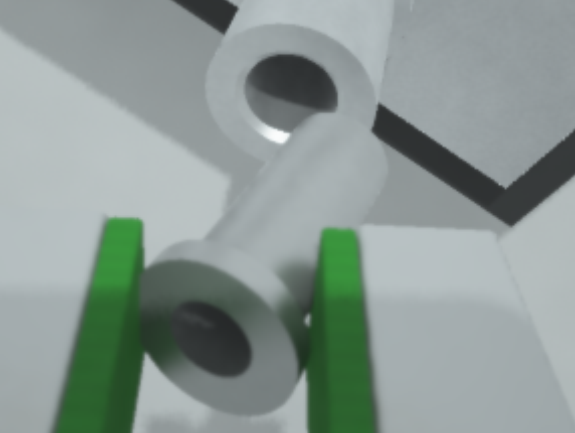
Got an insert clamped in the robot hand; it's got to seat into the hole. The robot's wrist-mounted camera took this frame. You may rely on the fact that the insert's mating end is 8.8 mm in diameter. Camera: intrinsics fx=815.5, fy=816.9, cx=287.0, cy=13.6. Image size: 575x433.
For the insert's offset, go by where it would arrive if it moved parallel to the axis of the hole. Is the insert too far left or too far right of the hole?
right
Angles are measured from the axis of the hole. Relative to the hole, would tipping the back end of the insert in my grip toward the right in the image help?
Yes
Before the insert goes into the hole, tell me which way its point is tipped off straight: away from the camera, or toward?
Away
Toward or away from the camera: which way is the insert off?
Toward the camera
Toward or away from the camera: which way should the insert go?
Away from the camera
